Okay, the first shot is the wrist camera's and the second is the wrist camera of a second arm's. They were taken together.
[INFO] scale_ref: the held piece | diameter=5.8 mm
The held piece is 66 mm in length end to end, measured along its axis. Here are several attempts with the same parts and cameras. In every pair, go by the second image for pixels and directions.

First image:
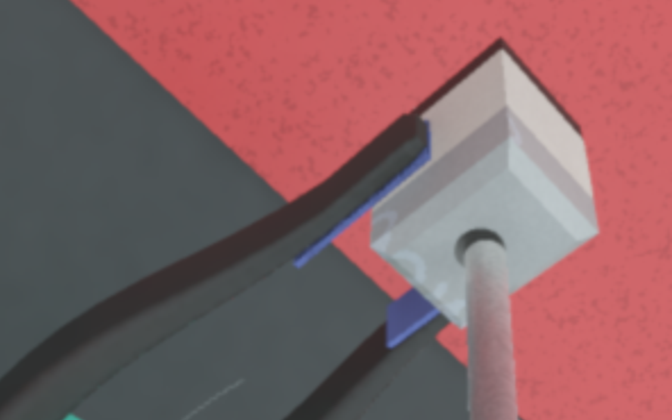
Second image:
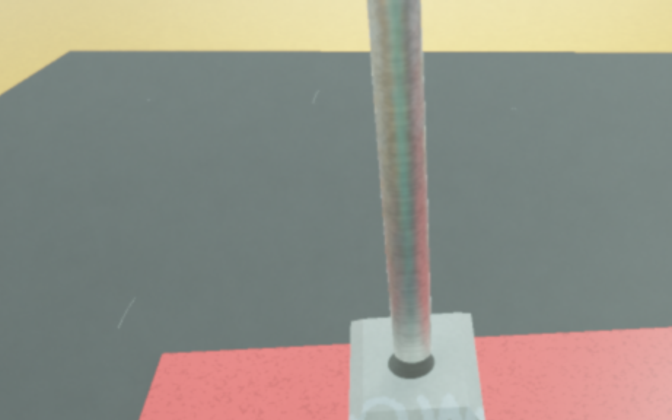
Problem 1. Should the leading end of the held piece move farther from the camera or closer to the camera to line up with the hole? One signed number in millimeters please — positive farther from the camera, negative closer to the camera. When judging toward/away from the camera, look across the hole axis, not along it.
-1

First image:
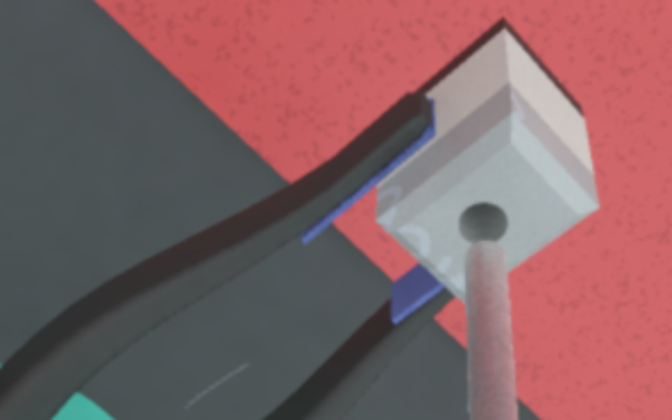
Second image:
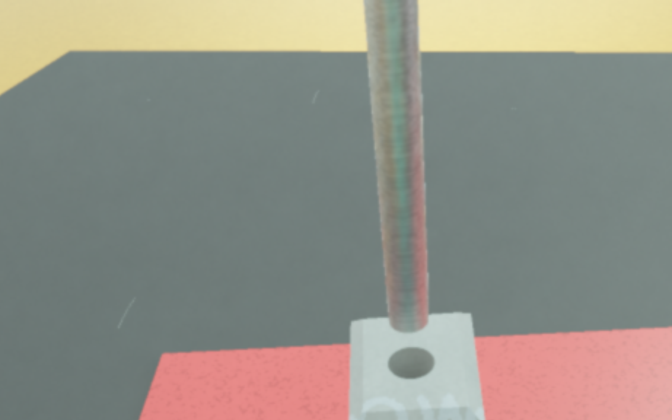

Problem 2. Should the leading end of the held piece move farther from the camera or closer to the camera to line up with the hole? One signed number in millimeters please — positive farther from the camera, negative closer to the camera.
0
